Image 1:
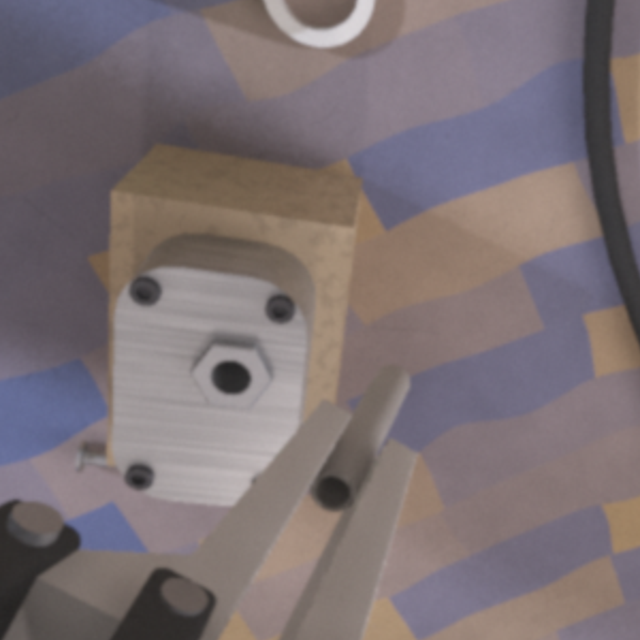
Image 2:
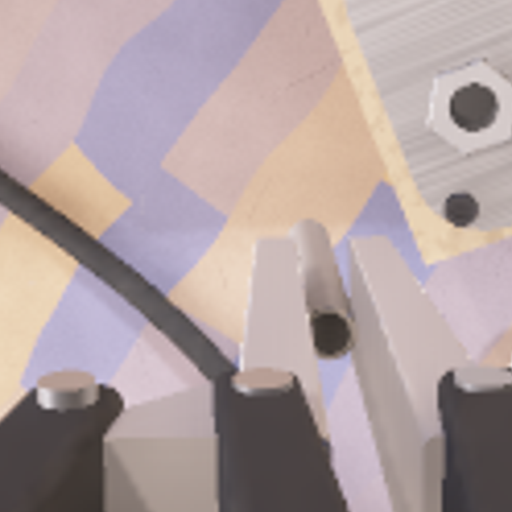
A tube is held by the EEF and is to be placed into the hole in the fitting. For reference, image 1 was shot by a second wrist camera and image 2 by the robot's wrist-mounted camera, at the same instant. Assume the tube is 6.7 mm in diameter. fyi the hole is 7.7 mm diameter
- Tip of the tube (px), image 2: (307, 240)
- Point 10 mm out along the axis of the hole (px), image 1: (222, 401)
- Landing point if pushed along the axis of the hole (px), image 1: (393, 356)
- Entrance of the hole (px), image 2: (473, 107)
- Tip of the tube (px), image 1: (392, 381)
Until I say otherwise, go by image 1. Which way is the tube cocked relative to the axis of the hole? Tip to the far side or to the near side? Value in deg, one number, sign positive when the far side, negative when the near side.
4
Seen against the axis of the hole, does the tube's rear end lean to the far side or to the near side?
Near side
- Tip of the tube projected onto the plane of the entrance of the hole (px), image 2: (317, 225)
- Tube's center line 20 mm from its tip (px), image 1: (370, 421)
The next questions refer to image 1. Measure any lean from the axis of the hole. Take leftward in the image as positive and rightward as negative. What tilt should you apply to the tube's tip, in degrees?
10°
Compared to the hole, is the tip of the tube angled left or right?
Right.
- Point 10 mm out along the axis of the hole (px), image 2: (473, 115)
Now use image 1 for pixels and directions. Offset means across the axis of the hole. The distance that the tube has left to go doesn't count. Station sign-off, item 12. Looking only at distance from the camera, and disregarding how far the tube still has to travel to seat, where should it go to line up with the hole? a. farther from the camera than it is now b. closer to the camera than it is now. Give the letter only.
a
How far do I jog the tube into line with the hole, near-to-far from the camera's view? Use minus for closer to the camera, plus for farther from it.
+11.5 mm
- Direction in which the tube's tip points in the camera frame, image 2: [0.03, -0.19, 0.98]
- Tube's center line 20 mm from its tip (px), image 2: (315, 273)
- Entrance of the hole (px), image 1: (231, 377)
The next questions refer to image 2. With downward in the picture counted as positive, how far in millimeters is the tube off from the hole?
+20.2 mm
